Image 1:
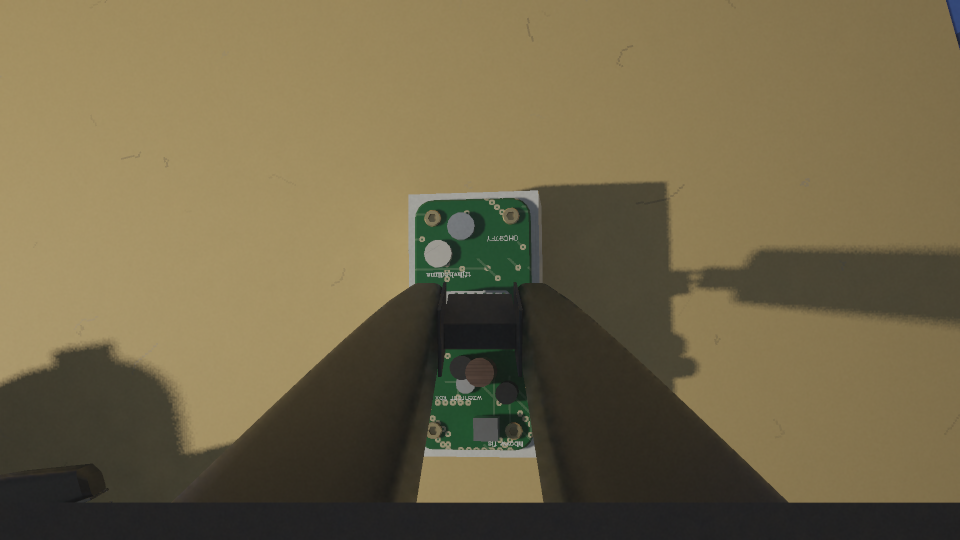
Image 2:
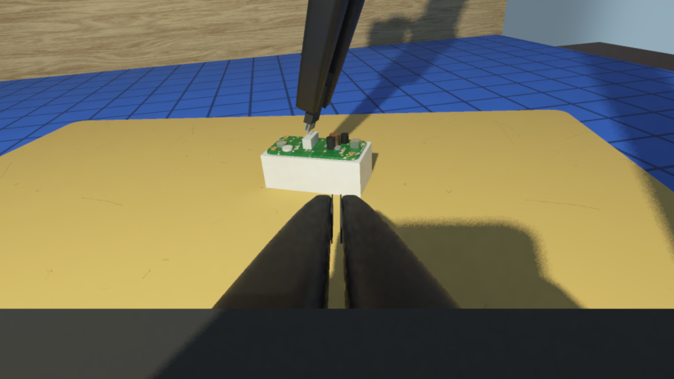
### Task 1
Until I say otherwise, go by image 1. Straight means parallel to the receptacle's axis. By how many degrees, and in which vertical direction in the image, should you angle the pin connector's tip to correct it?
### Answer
17° down
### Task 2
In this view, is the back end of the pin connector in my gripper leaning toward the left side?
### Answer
No
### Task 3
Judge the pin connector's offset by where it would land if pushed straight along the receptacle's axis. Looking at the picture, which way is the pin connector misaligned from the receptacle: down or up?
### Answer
Up
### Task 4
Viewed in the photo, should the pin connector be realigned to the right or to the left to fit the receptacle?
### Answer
Left
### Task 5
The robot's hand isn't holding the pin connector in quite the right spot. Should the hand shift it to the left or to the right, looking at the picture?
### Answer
It should shift it to the left.
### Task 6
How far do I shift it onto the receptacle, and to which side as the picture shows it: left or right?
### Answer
1 mm to the left
